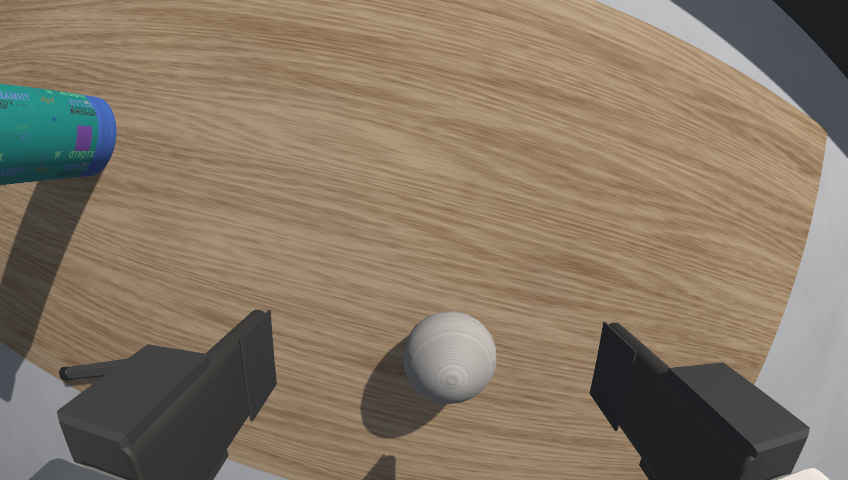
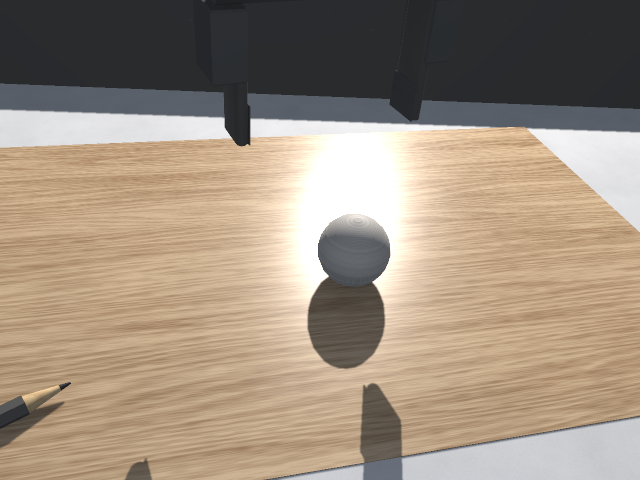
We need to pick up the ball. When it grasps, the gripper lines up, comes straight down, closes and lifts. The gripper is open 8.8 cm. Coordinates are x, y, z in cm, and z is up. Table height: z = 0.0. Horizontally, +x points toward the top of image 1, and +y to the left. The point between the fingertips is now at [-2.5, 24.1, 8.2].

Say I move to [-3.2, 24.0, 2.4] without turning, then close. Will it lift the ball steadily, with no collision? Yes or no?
No
